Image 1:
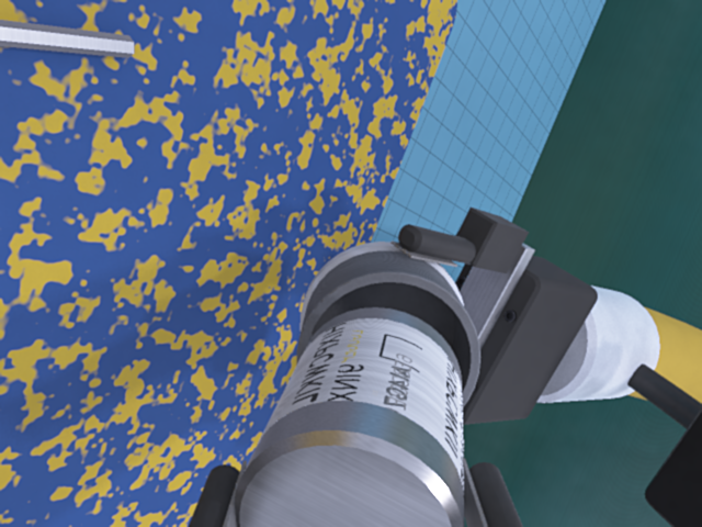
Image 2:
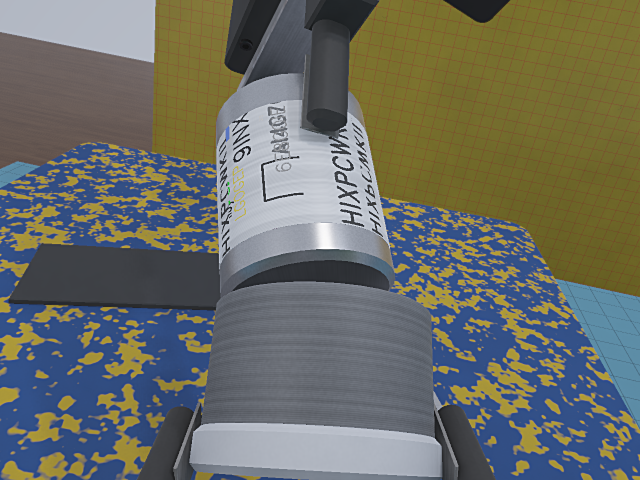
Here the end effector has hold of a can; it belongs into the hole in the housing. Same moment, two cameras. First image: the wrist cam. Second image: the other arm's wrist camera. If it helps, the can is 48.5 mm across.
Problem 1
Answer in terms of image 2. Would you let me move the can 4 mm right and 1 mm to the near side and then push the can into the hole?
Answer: No. Tilt the can's rear end 9 deg right and 6 deg to the near side, pivoting on its leading end. Then make that move, and push it straight in.
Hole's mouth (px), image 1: [388, 361]
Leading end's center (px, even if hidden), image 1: [380, 378]
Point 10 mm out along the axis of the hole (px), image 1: [390, 375]
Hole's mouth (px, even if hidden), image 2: [323, 315]
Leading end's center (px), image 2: [309, 297]
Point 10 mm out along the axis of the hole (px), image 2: [325, 279]
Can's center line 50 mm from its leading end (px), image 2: [293, 154]
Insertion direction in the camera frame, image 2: [-0.05, 0.92, -0.39]
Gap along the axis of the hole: 5 mm
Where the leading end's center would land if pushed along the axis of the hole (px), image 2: [308, 315]
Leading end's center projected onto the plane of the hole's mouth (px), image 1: [379, 371]
